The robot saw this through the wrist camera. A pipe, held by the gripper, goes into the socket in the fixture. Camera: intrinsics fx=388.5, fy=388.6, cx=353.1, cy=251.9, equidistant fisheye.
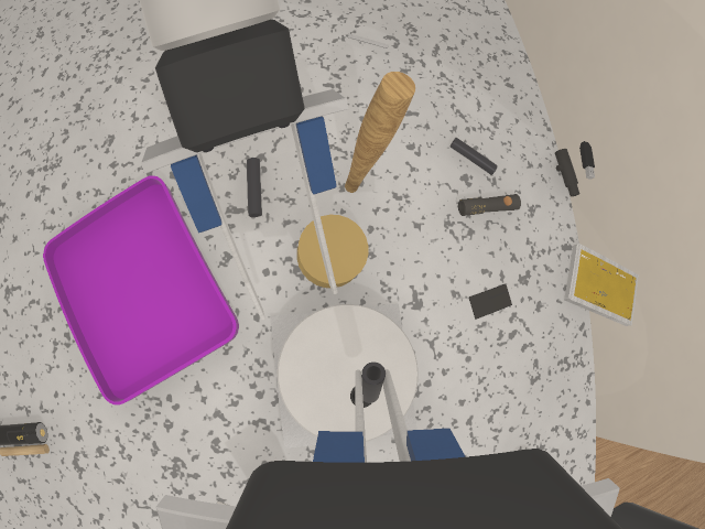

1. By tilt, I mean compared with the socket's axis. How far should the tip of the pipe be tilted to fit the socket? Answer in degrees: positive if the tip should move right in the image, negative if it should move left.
-8°
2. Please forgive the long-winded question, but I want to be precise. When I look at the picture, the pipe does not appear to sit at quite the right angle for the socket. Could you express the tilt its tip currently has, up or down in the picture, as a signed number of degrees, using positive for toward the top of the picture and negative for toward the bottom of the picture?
-13°
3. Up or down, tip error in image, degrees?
Down 13°
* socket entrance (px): x=362, y=396
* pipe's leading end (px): x=369, y=393
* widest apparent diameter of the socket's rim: 20 px
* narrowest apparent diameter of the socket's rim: 19 px
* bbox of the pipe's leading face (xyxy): [360, 384, 379, 403]
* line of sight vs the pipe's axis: 12°
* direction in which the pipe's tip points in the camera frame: [0.00, 0.54, 0.84]
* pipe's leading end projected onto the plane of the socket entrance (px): x=359, y=393
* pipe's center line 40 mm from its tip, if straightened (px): x=385, y=395
